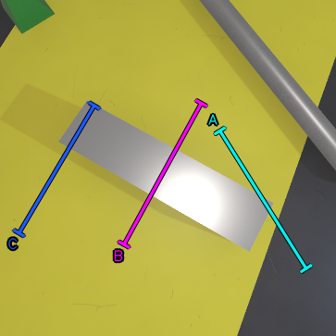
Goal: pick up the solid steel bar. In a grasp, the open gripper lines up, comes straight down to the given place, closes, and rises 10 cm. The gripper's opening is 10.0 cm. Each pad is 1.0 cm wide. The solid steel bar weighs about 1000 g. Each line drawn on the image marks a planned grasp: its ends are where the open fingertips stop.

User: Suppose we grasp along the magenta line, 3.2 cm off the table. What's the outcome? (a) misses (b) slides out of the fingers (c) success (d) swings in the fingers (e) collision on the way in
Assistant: a
